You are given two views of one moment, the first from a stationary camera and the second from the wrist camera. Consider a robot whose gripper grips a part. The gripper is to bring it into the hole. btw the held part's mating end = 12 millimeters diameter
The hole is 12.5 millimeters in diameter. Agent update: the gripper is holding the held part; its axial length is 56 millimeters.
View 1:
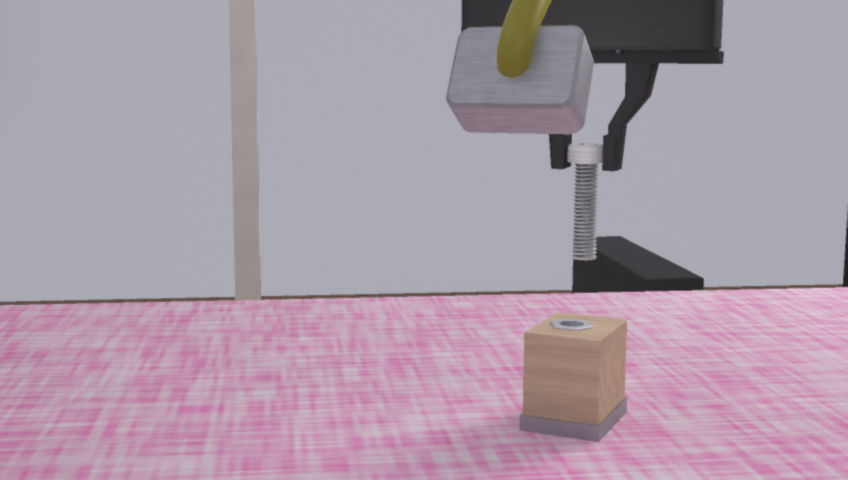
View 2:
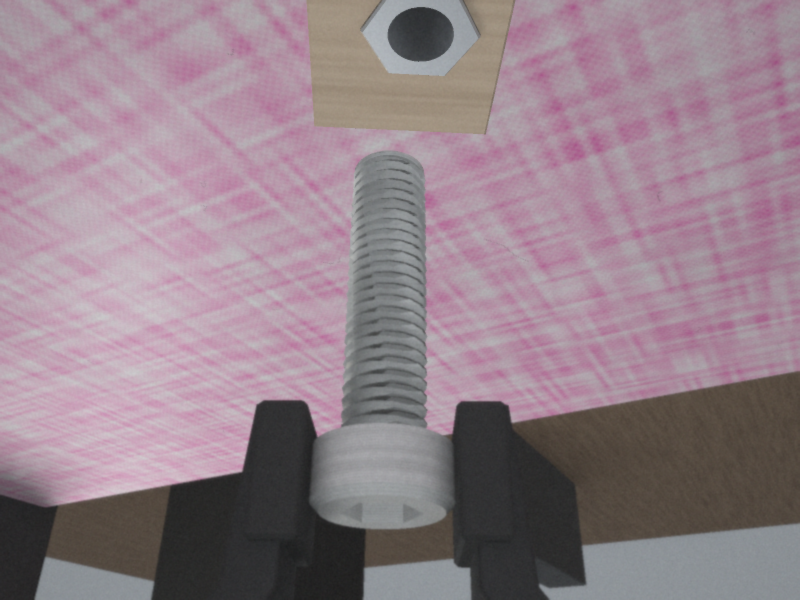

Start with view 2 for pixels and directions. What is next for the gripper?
Move the part 0.0053 m right and 0.0006 m towards the camera. Then push it straight in.
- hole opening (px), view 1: x=571, y=323
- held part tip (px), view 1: x=584, y=258
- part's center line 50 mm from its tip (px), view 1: x=586, y=156
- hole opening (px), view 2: x=420, y=35
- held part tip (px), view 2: x=389, y=172
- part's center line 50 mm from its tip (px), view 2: x=383, y=467
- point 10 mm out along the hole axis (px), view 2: x=420, y=72
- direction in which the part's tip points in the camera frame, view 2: [0.01, -0.86, 0.51]
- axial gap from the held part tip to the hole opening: 0.0331 m
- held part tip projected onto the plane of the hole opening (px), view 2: x=392, y=38
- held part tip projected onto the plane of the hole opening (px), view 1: x=582, y=324

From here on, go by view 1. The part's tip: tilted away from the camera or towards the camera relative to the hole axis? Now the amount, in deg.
0°
